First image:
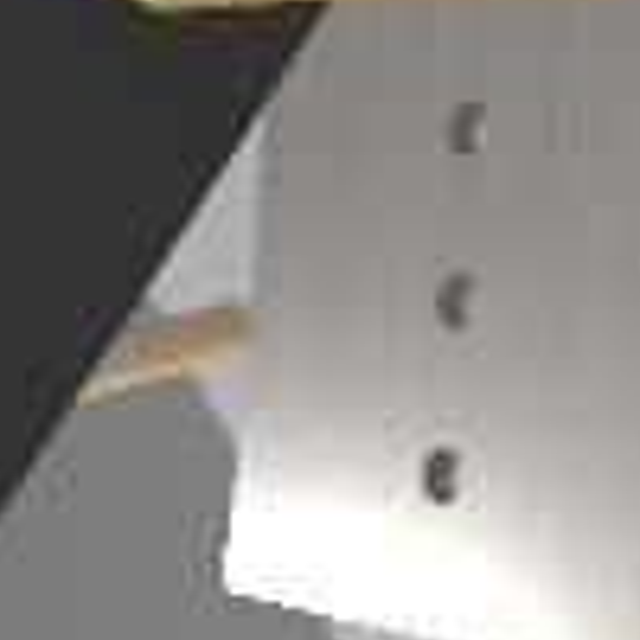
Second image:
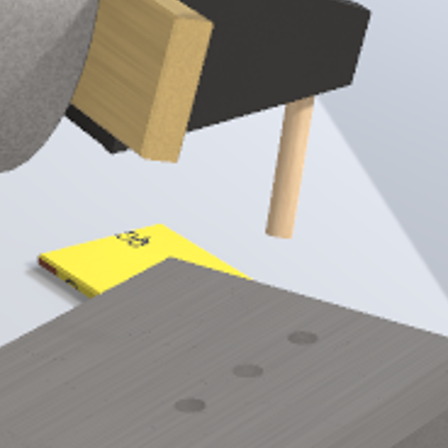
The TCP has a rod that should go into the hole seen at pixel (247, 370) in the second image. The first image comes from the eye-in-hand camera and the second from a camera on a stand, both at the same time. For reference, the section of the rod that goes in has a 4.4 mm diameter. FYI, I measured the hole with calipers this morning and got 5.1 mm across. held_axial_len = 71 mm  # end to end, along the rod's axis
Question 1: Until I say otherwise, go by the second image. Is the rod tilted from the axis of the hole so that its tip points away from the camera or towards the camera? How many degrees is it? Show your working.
If it were straight, the rod would be seen about 67° from end-on
It's seen about 82° from end-on
Its tail end leans 82 - 67 = 15° away from the camera, so its tip points towards the camera
Answer: Towards, 15°
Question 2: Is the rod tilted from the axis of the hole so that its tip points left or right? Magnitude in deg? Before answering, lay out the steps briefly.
Tip at [278, 235]
20 mm back along its center line: [298, 111]
If it were straight, that would be at [278, 117]
The difference has a component of 20.1 px right
At about 6.37 px/mm, that's 20.1 / 6.37 = 3.2 mm
Its tail end leans asin(3.2 / 20) = 9° that way, so its tip points left
Answer: Left, 9°
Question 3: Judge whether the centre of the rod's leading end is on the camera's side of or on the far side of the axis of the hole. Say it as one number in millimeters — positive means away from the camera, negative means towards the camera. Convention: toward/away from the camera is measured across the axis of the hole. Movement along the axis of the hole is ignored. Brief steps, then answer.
The second image: tip at [278, 235], hole at [247, 370]
The first image: tip at [236, 327], hole at [456, 301]
Let g be the gap along the axis, d the offset away from the second image's camera, and s the offset to the right in the second image
s ≈ 5.0 mm
In the second image it looks 21.5 mm out along the axis: 0.9 g + 0.43 d = 21.5
In the first image it looks 17.3 mm out along the axis: 0.69 g - 0.49 d + 0.53 s = 17.3
Solving: g = 22.8 mm, d = 2.2 mm
Answer: +2.2
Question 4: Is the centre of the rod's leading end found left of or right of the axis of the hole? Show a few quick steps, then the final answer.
Tip at [278, 235], hole at [247, 370]
Gap along the axis ≈ 22.8 mm
Pushed straight in, it lands at [278, 364]
Its miss has a component of 30.7 px right
Scale that way ≈ 6.16 px/mm
Offset = 30.7 / 6.16 = 5.0 mm
Answer: Right
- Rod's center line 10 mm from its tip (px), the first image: [139, 353]
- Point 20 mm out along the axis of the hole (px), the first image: [287, 272]
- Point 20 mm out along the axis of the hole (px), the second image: [247, 257]
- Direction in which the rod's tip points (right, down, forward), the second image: [-0.15, 0.97, 0.20]
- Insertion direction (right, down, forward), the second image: [0.01, 0.90, 0.44]
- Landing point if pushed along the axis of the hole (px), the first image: [431, 354]
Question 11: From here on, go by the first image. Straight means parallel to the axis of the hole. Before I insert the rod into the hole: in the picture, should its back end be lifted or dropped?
Lifted
